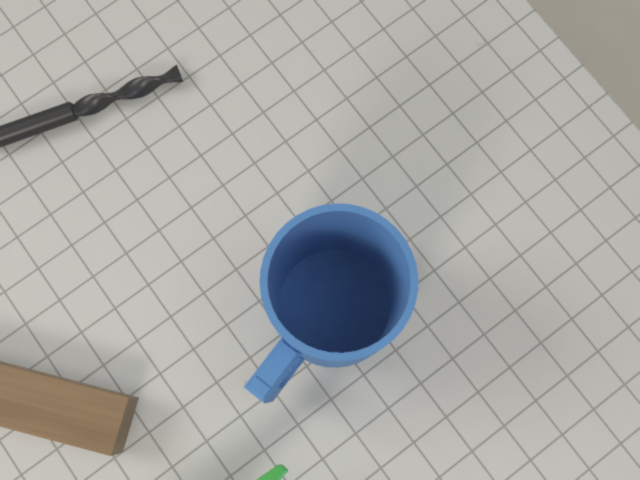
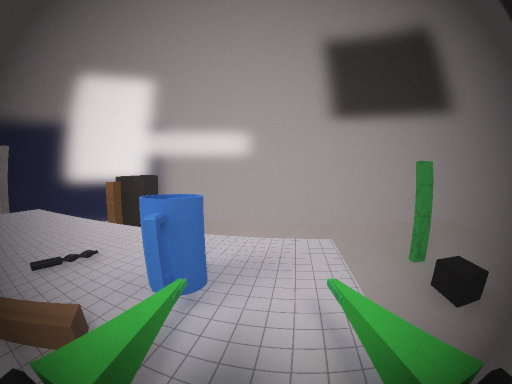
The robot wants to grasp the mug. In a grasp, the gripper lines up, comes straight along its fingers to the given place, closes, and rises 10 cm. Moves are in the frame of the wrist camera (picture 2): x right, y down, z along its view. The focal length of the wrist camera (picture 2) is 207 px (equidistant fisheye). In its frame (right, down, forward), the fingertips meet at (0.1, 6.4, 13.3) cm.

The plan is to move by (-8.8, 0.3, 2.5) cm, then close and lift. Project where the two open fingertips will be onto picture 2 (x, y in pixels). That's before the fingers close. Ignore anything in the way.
(112, 262) and (210, 274)

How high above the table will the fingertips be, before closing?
3.9 cm

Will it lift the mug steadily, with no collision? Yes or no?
Yes

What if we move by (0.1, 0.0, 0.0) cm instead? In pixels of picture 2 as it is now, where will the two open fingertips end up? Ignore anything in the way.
(187, 281) and (327, 281)

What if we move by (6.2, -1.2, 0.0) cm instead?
(274, 268) and (397, 257)

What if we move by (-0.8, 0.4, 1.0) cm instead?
(182, 281) and (313, 282)
